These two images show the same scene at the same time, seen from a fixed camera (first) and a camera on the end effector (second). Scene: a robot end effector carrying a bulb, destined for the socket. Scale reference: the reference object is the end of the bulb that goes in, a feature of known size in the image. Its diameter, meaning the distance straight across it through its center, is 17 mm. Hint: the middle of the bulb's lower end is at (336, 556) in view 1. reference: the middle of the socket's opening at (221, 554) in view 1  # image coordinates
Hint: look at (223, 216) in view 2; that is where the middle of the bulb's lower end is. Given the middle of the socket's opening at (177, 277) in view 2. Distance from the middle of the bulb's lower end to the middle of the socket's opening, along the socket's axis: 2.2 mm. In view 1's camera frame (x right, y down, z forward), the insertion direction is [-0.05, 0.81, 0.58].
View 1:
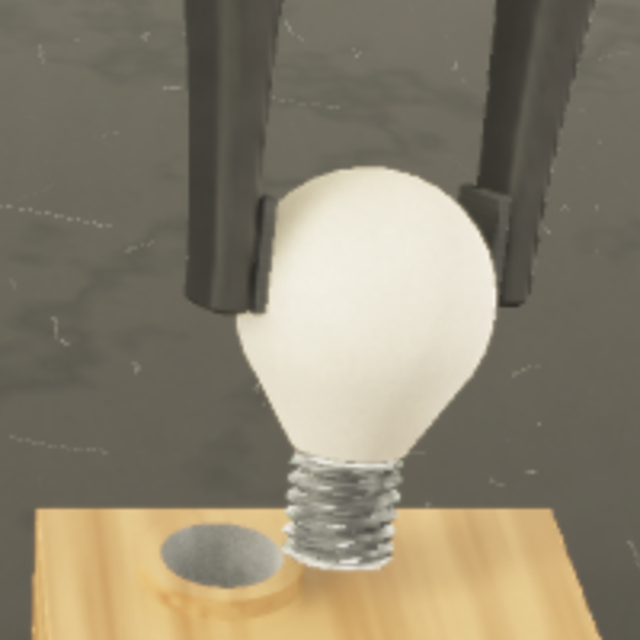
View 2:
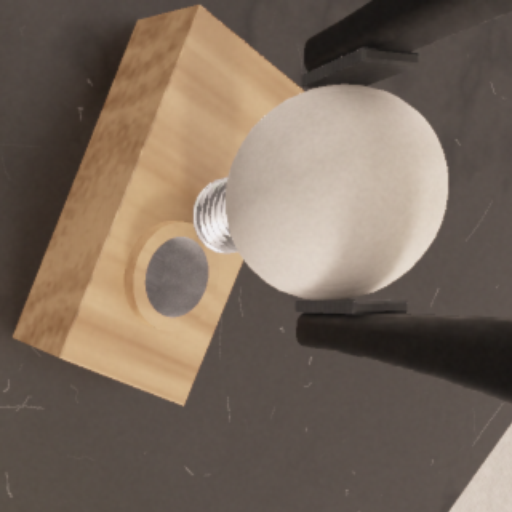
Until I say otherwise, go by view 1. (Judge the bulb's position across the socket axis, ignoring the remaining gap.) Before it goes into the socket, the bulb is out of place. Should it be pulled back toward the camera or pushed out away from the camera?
Pushed out
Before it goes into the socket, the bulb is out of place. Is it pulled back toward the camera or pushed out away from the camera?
Pulled back
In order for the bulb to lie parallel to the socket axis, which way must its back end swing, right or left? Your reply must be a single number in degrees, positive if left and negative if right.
1
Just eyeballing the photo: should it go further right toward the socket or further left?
It should go further left.
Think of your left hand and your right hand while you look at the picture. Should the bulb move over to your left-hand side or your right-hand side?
It should move over to the left-hand side.
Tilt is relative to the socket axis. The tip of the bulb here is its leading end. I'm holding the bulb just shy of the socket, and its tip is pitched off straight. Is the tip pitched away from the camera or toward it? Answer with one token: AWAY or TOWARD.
TOWARD
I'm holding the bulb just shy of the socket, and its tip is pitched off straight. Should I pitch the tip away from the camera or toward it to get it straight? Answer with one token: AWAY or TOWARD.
AWAY
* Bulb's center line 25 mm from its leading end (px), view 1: (354, 394)
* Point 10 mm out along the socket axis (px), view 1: (226, 498)
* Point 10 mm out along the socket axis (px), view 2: (206, 283)
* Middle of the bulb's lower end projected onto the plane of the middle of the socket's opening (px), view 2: (216, 216)
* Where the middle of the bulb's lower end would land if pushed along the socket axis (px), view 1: (335, 568)
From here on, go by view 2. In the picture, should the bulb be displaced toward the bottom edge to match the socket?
Yes
